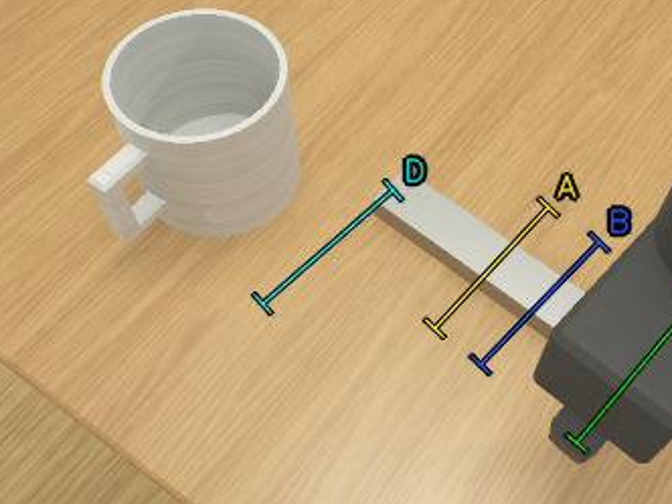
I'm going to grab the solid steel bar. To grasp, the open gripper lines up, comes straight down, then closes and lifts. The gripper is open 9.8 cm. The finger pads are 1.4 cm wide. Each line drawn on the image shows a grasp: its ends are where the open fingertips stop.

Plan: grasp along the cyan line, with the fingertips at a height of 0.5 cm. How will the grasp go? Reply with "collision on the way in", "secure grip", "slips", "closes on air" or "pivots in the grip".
collision on the way in
